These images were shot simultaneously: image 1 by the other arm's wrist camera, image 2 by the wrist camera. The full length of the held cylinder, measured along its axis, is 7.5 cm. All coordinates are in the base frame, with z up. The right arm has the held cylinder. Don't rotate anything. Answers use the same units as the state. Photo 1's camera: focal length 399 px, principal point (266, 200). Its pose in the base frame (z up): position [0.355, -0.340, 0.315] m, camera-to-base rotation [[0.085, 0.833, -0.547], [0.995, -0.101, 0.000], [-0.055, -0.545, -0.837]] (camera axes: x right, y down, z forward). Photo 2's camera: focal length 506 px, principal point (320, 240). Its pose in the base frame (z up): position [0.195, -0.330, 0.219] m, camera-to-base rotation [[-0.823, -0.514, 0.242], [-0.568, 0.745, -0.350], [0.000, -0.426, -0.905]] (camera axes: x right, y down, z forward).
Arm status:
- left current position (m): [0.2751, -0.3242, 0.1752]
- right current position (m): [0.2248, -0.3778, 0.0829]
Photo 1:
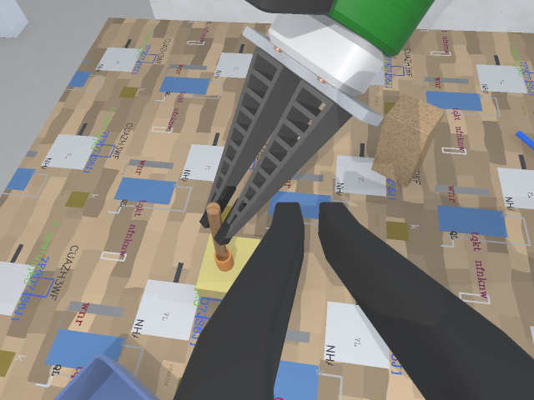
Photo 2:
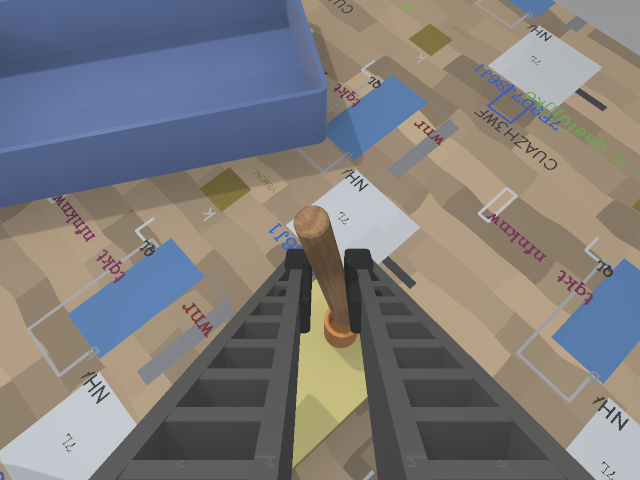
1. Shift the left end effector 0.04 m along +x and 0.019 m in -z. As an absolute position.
[0.3151, -0.3242, 0.1562]

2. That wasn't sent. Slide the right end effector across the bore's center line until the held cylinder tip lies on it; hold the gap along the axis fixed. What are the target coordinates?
[0.2254, -0.3775, 0.0829]
